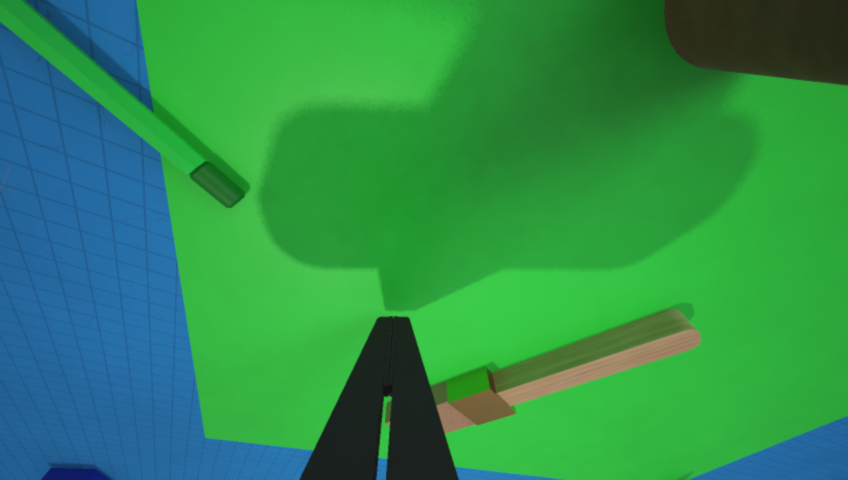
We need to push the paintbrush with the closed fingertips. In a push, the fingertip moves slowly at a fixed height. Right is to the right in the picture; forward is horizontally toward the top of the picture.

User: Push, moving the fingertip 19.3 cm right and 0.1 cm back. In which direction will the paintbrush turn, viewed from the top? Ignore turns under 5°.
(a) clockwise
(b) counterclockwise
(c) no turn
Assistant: c

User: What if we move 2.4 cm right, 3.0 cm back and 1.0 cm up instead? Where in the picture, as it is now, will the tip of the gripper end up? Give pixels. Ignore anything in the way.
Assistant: [446, 379]
